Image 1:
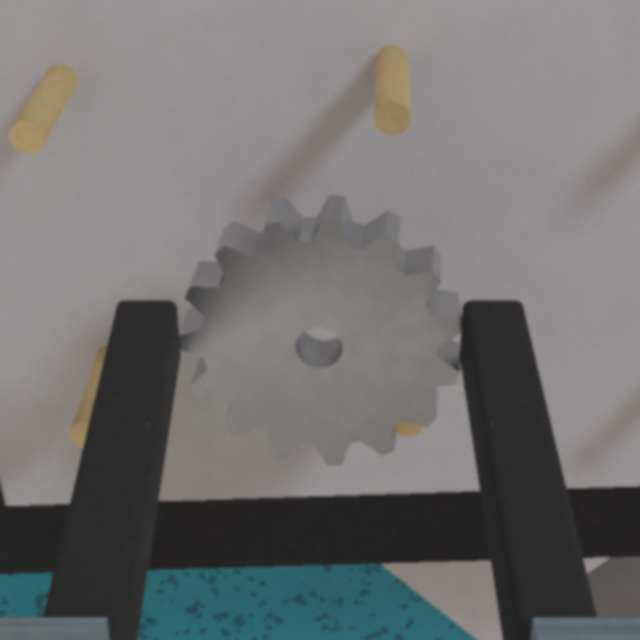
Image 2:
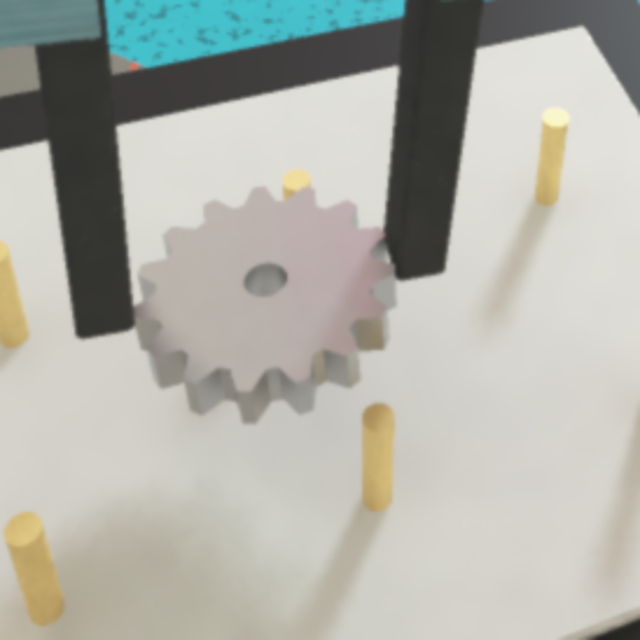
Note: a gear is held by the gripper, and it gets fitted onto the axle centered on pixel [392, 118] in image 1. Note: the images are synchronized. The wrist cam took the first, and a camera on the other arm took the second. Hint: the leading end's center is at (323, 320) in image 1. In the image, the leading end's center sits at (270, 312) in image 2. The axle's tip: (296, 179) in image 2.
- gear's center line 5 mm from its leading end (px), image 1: (321, 335)
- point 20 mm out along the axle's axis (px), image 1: (392, 173)
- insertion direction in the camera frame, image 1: [0.04, -0.49, 0.87]
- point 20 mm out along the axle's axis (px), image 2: (293, 109)
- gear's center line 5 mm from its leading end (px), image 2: (267, 294)
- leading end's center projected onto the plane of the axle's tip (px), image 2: (271, 326)
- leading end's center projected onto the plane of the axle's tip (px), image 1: (324, 307)
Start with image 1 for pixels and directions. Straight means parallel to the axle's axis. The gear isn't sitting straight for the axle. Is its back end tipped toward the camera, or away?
Toward
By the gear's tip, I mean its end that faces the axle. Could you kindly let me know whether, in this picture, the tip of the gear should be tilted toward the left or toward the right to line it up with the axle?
The tip should be tilted toward the left.
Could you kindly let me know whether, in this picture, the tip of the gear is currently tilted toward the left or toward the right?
The tip is tilted toward the right.
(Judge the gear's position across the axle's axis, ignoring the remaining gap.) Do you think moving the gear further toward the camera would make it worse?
No
